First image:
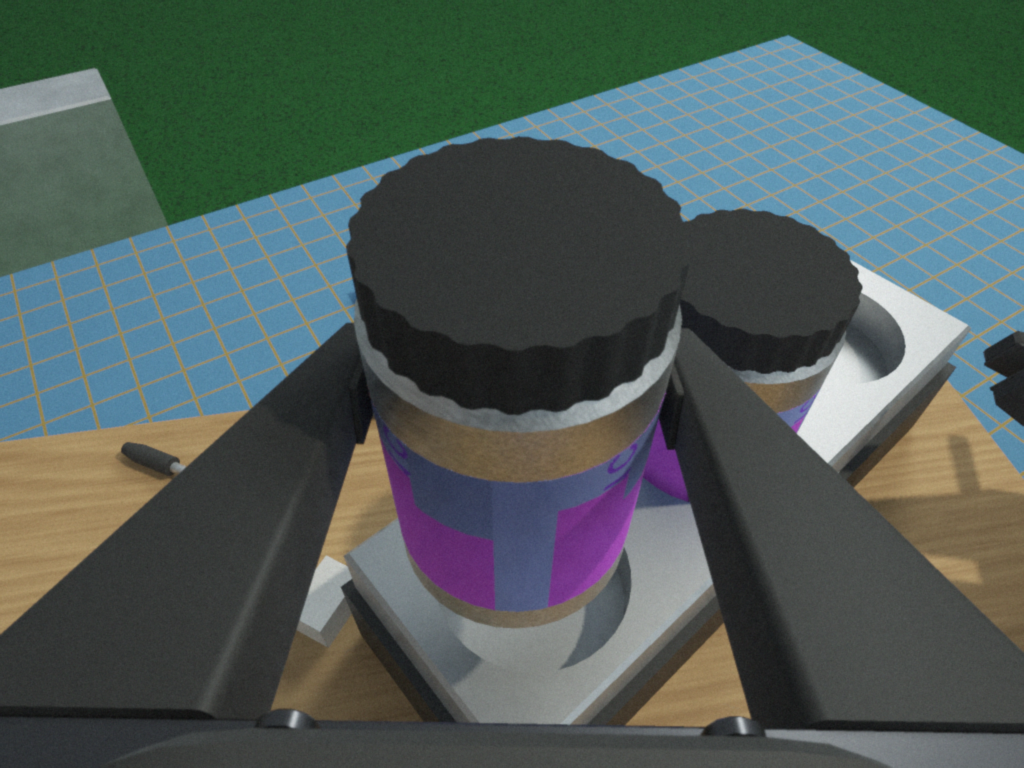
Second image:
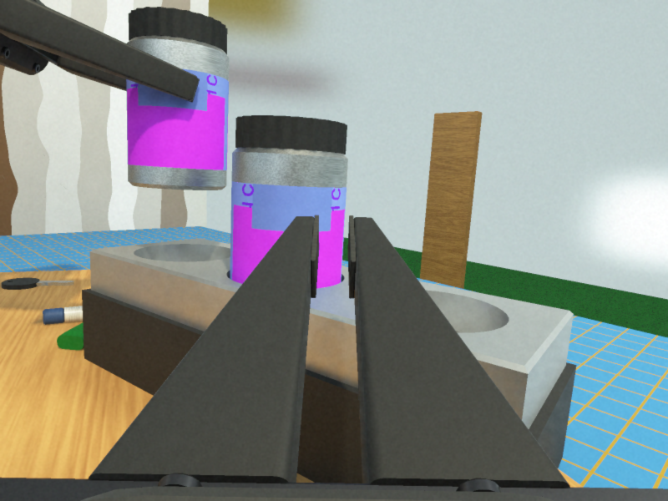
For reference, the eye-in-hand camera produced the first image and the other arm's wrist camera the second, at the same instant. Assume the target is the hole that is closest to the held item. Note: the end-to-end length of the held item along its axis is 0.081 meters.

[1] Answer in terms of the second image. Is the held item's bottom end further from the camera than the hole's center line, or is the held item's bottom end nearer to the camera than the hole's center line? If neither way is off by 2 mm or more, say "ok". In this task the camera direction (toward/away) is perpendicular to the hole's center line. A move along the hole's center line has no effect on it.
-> Further
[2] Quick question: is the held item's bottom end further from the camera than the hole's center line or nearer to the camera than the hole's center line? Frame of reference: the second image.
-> Further
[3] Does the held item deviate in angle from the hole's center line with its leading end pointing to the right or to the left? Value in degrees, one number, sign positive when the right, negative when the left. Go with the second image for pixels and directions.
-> 0
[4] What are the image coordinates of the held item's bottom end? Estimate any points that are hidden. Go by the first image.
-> [514, 523]
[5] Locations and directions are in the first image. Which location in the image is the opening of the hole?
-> [533, 571]
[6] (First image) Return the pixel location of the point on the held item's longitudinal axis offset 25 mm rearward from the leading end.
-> [515, 460]
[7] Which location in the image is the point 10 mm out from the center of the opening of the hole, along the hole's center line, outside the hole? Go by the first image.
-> [534, 553]
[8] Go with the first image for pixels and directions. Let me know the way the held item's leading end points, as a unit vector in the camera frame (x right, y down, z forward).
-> [-0.01, 0.66, 0.75]
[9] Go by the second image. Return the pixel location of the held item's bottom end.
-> [178, 187]
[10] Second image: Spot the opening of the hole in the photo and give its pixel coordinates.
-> [186, 252]
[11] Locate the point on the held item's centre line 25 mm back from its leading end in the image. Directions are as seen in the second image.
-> [178, 138]
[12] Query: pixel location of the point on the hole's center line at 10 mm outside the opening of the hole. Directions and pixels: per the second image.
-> [186, 233]
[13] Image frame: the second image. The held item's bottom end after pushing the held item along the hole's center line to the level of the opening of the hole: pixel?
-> [178, 250]
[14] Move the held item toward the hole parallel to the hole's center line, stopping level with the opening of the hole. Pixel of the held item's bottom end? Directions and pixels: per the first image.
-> [513, 587]
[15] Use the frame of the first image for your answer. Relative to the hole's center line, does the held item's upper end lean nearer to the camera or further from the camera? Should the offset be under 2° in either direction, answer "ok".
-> ok
